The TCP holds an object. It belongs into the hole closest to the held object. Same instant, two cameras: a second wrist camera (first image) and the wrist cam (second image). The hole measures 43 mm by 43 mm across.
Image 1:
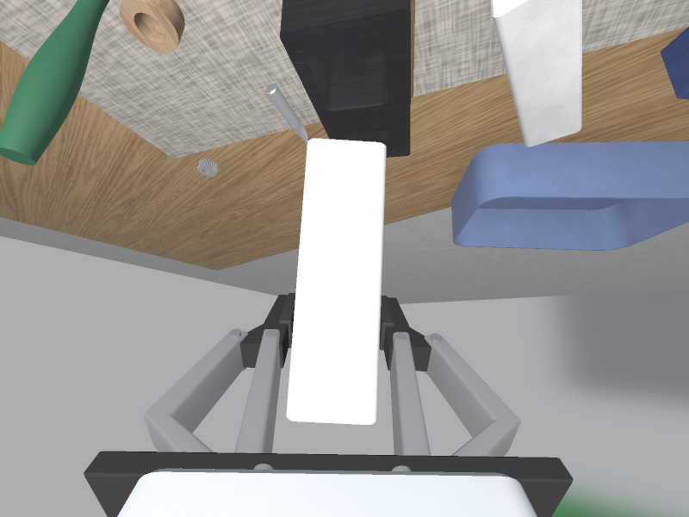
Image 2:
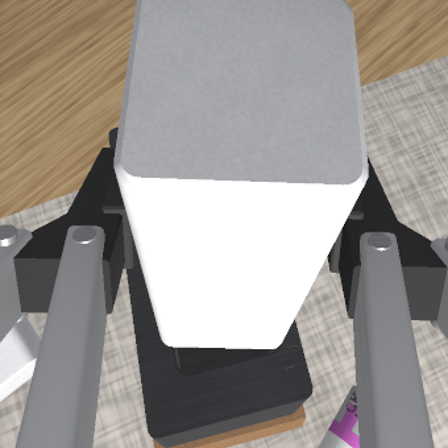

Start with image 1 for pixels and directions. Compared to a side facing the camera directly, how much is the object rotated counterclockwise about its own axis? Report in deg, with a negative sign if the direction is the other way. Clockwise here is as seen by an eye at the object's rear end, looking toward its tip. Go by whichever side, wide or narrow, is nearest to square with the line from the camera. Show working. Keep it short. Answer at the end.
Across its tip, its midline runs from (312, 156) to (379, 160)
Square to the camera, that would run from (312, 156) to (379, 160)
So it's rolled about 0°
=> 0
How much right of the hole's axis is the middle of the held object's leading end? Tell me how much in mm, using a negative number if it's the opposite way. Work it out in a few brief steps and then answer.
Tip at (346, 158), hole at (350, 84)
Gap along the axis ≈ 51.4 mm
Pushed straight in, it lands at (349, 79)
Its miss has a component of 1.8 px left
Scale that way ≈ 1.62 px/mm
Offset = 1.8 / 1.62 = 1.1 mm
=> -1.1
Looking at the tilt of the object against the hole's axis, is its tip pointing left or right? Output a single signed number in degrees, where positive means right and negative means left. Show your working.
Tip at (346, 158)
50 mm back along its center line: (341, 242)
If it were straight, that would be at (343, 242)
The difference has a component of 1.6 px left
At about 1.78 px/mm, that's 1.6 / 1.78 = 0.9 mm
Its rear end leans asin(0.9 / 50) = 1° that way, so its tip points right
=> 1
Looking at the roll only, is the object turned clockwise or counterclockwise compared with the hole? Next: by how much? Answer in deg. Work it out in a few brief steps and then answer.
Across its tip, its midline runs from (312, 156) to (379, 160)
Matched to the hole, that would run from (314, 160) to (379, 156)
So it's rolled about 14° clockwise
=> 14° clockwise
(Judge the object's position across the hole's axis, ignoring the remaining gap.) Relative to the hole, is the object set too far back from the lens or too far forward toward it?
Too far forward toward the lens, 3.6 mm.
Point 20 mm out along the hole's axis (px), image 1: (349, 113)
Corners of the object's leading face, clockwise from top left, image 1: (309, 137), (385, 142), (375, 175), (315, 171)
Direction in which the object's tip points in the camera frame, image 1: [0.05, -0.99, 0.14]
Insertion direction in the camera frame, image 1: [0.04, -0.99, 0.14]
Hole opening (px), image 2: (220, 308)
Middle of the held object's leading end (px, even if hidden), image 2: (223, 285)
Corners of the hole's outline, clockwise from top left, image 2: (161, 270), (257, 248), (282, 349), (179, 375)
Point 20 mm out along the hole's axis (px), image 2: (220, 296)
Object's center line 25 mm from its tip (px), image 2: (225, 264)
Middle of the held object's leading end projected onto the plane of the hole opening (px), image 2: (222, 317)
